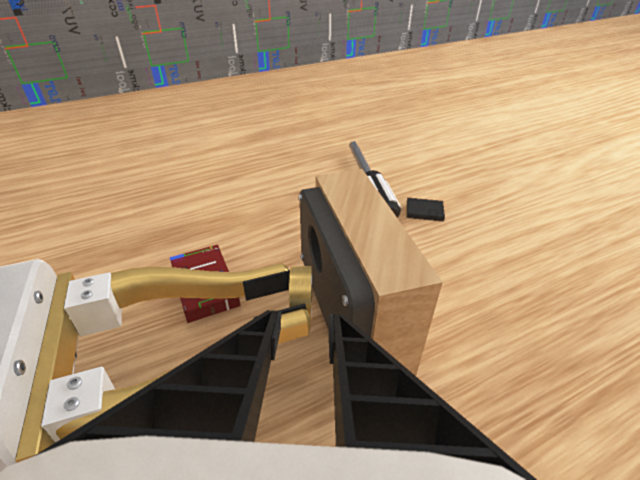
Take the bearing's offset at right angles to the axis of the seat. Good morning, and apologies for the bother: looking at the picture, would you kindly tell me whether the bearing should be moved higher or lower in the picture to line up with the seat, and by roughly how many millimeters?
Higher, by 20 mm
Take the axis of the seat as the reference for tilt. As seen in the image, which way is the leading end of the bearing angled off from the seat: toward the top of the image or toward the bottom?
bottom
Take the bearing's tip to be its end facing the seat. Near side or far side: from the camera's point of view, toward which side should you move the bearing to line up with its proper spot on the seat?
Far side
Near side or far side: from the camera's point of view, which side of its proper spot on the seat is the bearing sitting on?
Near side
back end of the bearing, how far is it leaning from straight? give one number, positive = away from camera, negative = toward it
+11°
